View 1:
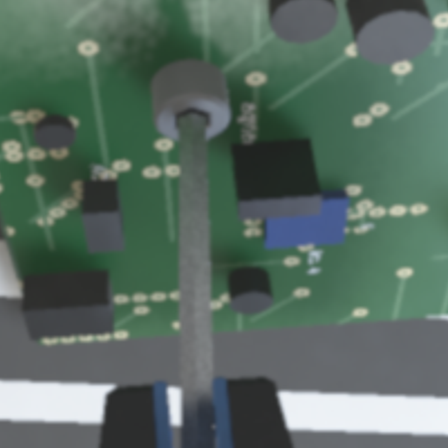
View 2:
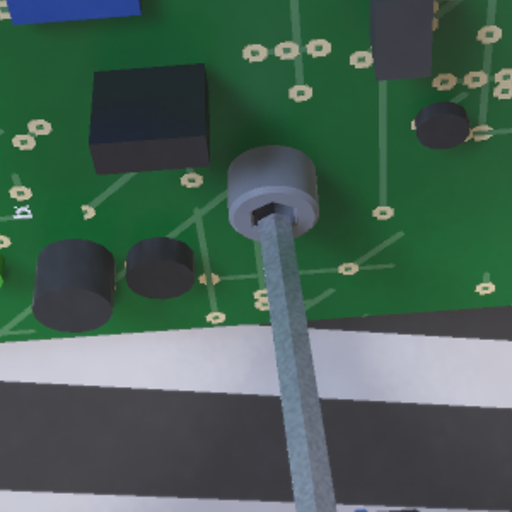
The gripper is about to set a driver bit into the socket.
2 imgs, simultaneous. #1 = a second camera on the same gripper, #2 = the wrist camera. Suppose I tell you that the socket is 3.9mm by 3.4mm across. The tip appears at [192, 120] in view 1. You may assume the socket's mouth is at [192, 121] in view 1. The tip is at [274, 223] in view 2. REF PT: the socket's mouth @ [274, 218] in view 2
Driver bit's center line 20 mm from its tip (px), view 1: [195, 320]
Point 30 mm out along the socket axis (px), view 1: [223, 432]
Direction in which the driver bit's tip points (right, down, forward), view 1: [0.02, -0.76, 0.65]
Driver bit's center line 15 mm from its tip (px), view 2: [297, 379]
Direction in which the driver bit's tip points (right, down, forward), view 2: [-0.10, -0.65, 0.76]
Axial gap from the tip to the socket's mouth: 0.3 mm
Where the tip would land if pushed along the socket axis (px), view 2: [274, 221]
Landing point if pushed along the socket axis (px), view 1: [192, 118]
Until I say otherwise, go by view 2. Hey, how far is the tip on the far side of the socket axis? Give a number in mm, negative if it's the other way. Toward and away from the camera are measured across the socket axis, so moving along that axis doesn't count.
+0.4
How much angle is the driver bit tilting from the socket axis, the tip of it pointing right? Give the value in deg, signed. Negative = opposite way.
-4
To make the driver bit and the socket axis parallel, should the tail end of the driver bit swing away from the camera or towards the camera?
Away
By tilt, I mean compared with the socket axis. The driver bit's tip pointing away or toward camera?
away
